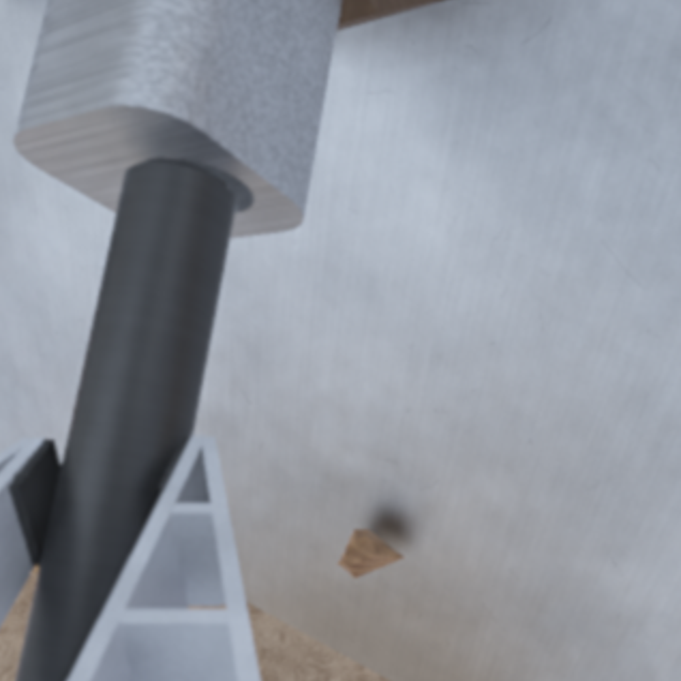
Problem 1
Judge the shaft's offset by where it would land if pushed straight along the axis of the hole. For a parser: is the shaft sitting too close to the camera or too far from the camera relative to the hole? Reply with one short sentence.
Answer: It is too close to the camera.
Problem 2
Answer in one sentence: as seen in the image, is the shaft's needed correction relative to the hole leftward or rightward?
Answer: Its needed correction is rightward.
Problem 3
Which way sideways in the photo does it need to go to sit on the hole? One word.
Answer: right
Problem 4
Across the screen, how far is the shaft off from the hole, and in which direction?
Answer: 3 mm to the left
